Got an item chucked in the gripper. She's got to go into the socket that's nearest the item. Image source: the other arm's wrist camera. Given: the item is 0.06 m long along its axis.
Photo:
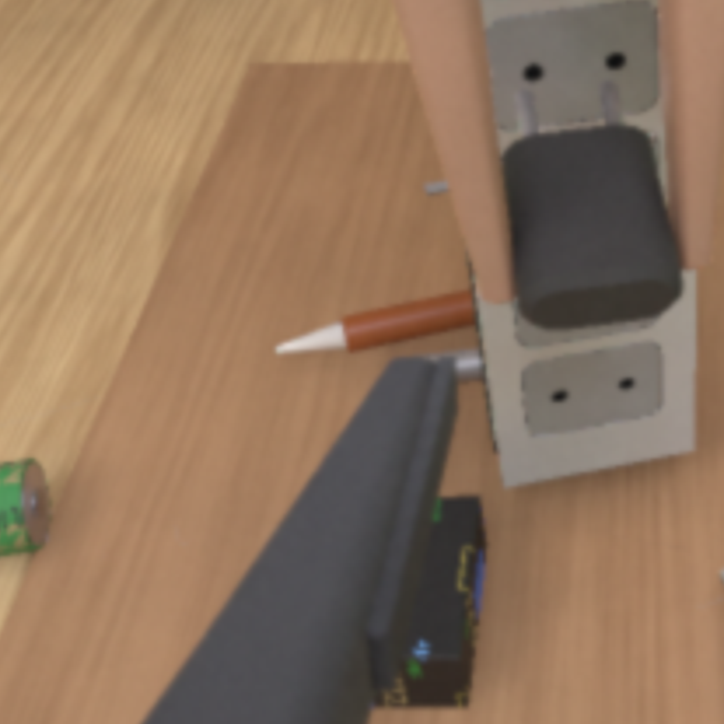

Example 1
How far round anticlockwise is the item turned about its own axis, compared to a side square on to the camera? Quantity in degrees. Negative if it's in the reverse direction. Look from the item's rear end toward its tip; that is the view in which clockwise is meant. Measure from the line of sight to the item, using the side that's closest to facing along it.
-5
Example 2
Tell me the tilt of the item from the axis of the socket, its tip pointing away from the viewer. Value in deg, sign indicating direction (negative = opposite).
-9
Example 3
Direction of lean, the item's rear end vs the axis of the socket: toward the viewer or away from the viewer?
Away
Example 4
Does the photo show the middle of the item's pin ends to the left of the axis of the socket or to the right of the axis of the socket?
Left
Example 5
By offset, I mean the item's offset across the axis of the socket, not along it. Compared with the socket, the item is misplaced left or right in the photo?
Left
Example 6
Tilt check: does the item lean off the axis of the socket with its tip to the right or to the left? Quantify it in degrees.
Right, 5 deg
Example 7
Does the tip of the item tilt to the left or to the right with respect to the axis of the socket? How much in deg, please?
Right, 5 deg
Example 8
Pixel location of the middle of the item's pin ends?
(565, 90)
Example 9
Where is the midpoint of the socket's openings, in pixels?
(574, 67)
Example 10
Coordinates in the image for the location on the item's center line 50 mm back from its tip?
(596, 266)
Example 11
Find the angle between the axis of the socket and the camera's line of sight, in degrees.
35 deg
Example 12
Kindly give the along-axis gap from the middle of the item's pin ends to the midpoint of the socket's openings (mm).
6 mm
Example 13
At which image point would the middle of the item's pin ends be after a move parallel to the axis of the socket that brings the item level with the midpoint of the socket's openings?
(560, 74)
